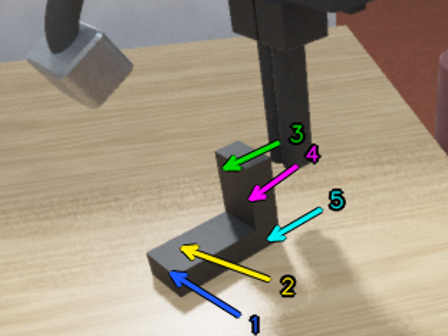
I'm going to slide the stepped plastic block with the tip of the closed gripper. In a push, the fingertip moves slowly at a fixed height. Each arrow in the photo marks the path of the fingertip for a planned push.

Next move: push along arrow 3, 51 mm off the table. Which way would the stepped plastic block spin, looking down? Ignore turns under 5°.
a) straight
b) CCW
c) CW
b
